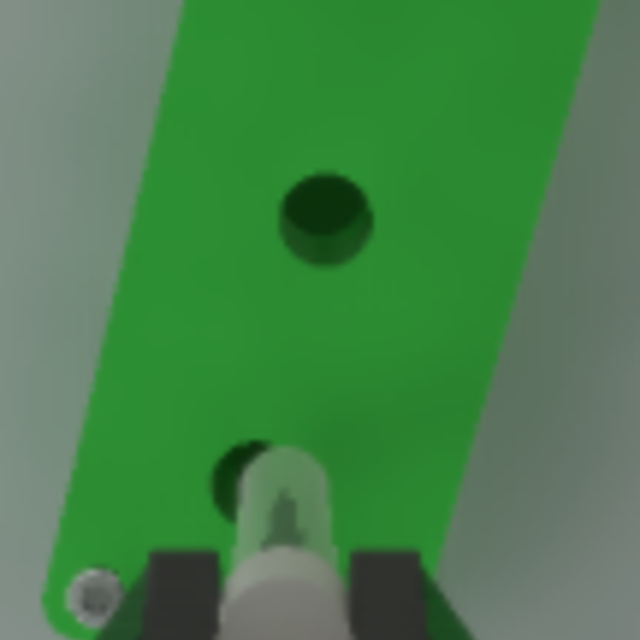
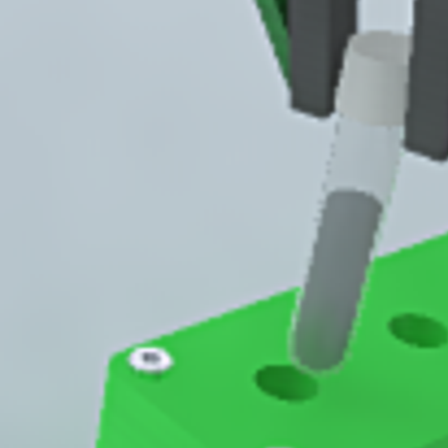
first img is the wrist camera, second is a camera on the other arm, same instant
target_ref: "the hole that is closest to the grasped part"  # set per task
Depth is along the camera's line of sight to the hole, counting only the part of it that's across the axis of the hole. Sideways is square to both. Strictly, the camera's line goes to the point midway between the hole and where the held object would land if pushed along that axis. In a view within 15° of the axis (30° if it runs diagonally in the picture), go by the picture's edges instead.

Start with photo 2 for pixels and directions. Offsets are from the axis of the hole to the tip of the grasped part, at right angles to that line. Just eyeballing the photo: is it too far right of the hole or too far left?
It's too far right.

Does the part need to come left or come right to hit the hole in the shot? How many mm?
Left, 3.1 mm

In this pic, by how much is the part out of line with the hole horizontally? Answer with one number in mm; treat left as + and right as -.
-3.1 mm
